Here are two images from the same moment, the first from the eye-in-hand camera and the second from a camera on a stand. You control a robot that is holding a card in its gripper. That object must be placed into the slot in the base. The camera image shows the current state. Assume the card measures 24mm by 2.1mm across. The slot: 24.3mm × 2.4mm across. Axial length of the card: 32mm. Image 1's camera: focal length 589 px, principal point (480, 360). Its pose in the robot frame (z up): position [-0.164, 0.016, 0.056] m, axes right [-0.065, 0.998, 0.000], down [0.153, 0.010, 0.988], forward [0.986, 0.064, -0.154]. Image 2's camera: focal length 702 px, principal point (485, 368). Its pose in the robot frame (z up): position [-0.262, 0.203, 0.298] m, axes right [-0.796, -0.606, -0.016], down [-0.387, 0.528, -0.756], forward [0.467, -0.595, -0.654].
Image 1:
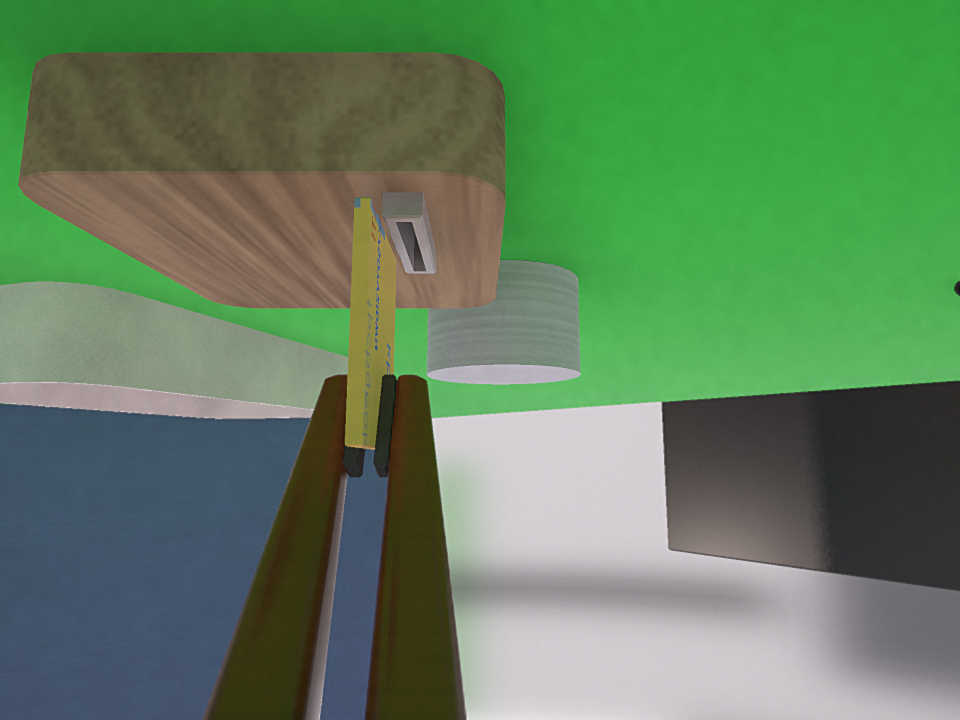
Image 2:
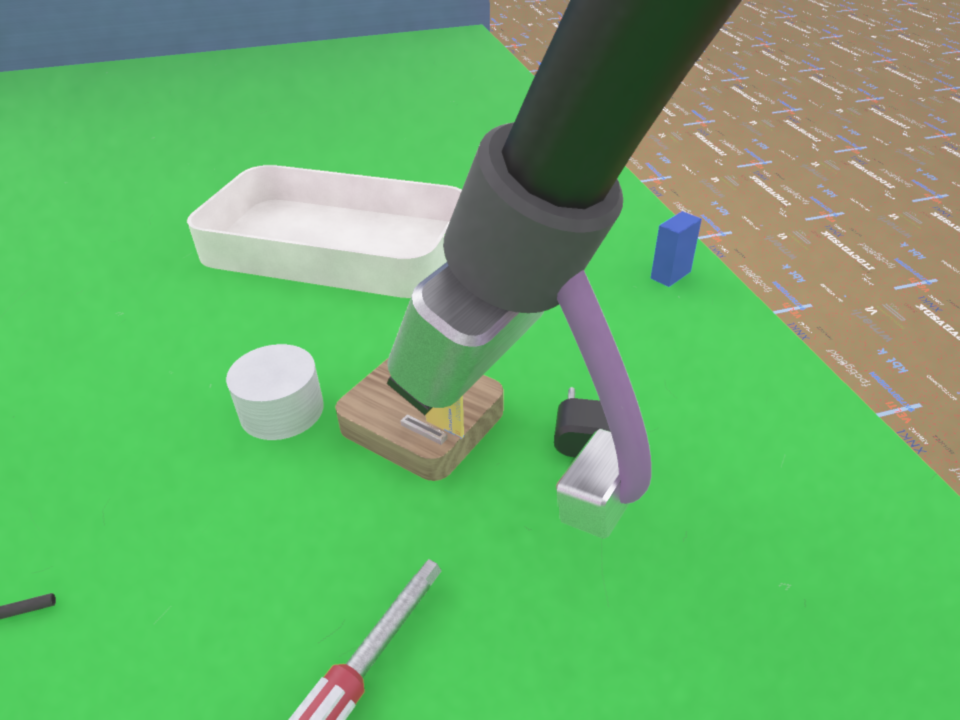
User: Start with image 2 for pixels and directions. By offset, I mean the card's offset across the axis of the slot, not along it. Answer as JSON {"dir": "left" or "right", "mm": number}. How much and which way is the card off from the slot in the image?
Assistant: {"dir": "right", "mm": 11}
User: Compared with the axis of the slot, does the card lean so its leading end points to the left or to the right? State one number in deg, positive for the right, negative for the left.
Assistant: -0.8
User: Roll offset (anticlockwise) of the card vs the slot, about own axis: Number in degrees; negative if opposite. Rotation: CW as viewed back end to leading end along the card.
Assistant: 0.0
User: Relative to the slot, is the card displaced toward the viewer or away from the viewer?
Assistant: Toward the viewer
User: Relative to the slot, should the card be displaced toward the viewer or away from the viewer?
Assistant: Away from the viewer
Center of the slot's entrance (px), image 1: (413, 249)
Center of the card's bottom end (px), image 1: (378, 232)
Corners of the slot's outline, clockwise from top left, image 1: (395, 222), (411, 222), (426, 271), (413, 271)
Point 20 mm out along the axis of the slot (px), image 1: (410, 366)
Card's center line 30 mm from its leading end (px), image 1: (372, 434)
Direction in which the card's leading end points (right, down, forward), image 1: [0.00, -0.99, 0.17]
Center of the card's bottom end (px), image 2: (444, 428)
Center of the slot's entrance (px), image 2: (423, 426)
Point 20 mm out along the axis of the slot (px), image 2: (420, 400)
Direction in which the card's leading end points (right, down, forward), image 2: [0.00, 0.75, 0.66]
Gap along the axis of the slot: 0.1 cm
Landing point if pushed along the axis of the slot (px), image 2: (444, 430)
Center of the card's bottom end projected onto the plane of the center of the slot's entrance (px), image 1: (378, 223)
